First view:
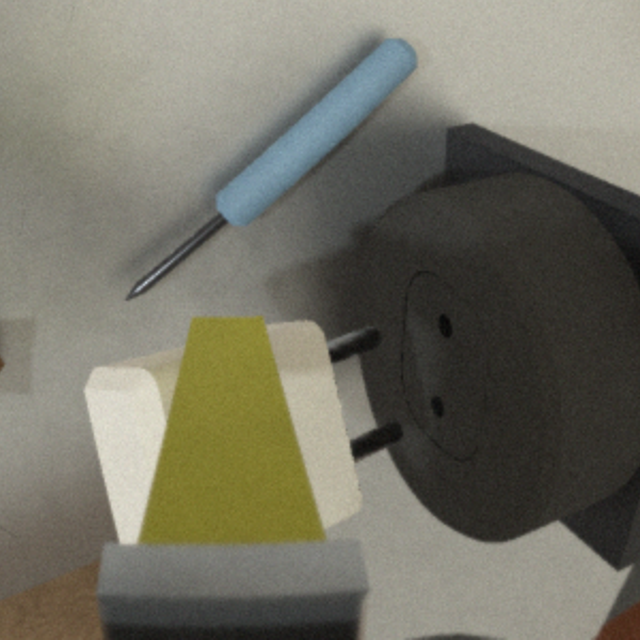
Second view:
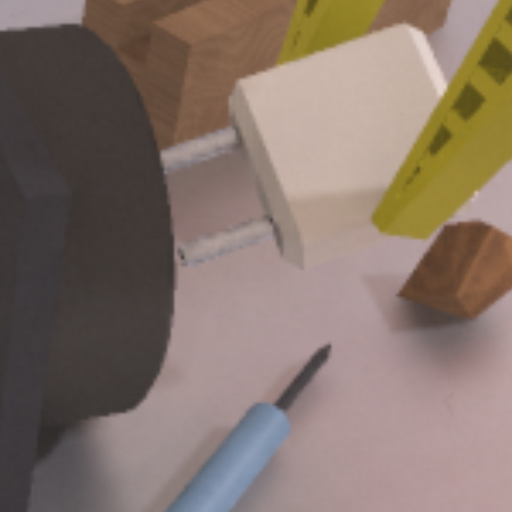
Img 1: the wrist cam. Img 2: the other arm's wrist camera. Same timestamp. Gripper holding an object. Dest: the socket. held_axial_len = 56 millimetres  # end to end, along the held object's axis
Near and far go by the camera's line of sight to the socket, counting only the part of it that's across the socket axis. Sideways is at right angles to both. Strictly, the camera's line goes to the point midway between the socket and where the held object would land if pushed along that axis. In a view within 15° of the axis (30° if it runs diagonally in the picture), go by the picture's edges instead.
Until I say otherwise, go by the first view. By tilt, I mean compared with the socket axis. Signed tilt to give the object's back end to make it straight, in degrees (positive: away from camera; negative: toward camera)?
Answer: +22.1°
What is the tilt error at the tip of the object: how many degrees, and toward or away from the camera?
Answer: 22.1° away from the camera
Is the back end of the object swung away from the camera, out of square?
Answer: No
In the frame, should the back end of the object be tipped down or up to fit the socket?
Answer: up
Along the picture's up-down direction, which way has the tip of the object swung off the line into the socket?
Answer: Upward
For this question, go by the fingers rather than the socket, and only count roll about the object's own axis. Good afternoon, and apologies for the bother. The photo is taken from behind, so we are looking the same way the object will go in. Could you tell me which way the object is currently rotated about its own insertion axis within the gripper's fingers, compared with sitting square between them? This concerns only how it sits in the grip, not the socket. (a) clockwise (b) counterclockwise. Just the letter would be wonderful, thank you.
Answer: b
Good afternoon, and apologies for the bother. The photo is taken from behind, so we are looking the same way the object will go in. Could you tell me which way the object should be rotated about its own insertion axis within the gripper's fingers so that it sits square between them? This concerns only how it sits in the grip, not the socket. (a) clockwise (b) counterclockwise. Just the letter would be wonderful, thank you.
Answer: a
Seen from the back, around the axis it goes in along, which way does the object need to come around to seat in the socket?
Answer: Clockwise
